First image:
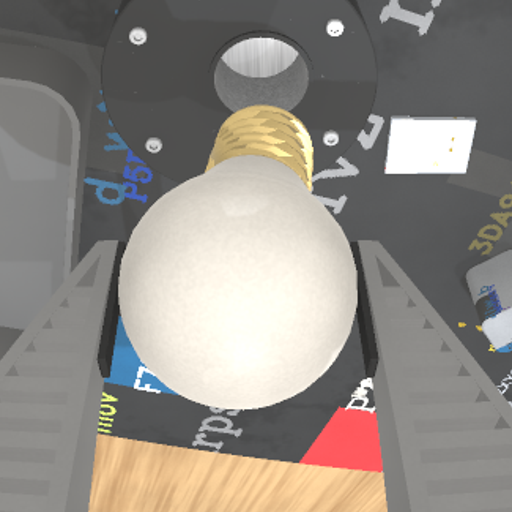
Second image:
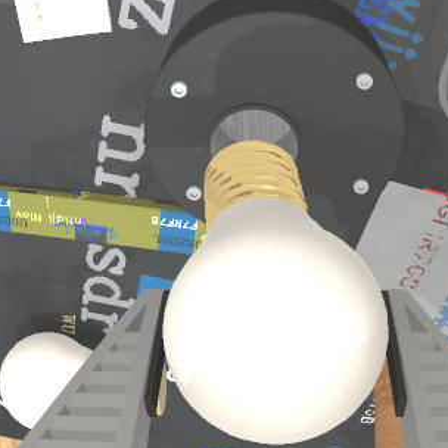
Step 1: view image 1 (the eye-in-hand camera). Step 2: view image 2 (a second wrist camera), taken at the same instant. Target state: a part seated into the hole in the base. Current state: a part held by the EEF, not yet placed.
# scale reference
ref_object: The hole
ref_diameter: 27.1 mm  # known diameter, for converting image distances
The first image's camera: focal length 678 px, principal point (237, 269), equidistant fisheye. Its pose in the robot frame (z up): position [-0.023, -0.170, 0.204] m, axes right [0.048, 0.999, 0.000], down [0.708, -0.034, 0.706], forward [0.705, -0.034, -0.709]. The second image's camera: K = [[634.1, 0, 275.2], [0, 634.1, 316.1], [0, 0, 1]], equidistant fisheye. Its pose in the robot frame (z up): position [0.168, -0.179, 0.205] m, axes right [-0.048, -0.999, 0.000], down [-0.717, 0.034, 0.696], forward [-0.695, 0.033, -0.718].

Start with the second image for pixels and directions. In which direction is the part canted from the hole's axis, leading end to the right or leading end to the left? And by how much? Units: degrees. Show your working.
Leading end at (250, 177)
50 mm back along its center line: (272, 313)
If it were straight, that would be at (242, 303)
The difference has a component of 30.5 px to the right
At about 4.71 px/mm, that's 30.5 / 4.71 = 6.5 mm
Its rear end leans asin(6.5 / 50) = 7° that way, so its leading end points to the left
Answer: left, 7°
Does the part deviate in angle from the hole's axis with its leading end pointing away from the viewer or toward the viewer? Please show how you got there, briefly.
Leading end at (250, 177)
50 mm back along its center line: (272, 313)
If it were straight, that would be at (242, 303)
The difference has a component of 10.1 px away from the viewer
At about 3.43 px/mm, that's 10.1 / 3.43 = 2.9 mm
Its rear end leans asin(2.9 / 50) = 3° that way, so its leading end points toward the viewer
Answer: toward
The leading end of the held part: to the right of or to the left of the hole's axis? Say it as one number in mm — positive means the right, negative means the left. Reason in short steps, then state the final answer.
Leading end at (250, 177), hole at (254, 148)
Gap along the axis ≈ 26.2 mm
Pushed straight in, it lands at (253, 133)
Its miss has a component of 1.9 px to the left
Scale that way ≈ 3.25 px/mm
Offset = 1.9 / 3.25 = 0.6 mm
Answer: -0.6
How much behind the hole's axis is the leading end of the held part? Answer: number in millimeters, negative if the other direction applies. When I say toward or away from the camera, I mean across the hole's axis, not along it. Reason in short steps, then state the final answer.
The second image: leading end at (250, 177), hole at (254, 148)
The first image: leading end at (264, 146), hole at (261, 79)
Let g be the gap along the axis, d the offset away from the second image's camera, and s the offset to the right in the second image
s ≈ -0.6 mm
In the second image it looks 8.0 mm out along the axis: 0.48 g + 0.87 d = 8.0
In the first image it looks 17.4 mm out along the axis: 0.48 g - 0.87 d - 0.12 s = 17.4
Solving: g = 26.4 mm, d = -5.4 mm
Answer: -5.4
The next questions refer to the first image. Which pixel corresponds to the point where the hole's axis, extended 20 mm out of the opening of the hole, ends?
(263, 116)
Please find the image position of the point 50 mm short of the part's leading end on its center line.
(241, 272)
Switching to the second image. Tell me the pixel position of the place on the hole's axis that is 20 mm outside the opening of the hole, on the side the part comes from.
(252, 182)
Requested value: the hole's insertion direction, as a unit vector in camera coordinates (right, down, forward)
[0.00, -0.70, 0.72]
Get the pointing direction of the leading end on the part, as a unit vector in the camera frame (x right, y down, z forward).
[-0.12, -0.74, 0.66]
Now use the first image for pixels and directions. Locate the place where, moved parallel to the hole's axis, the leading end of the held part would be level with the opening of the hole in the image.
(261, 95)
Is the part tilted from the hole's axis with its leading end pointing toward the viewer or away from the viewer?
away
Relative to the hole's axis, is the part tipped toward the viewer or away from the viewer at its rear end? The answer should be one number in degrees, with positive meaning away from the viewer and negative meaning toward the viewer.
-4
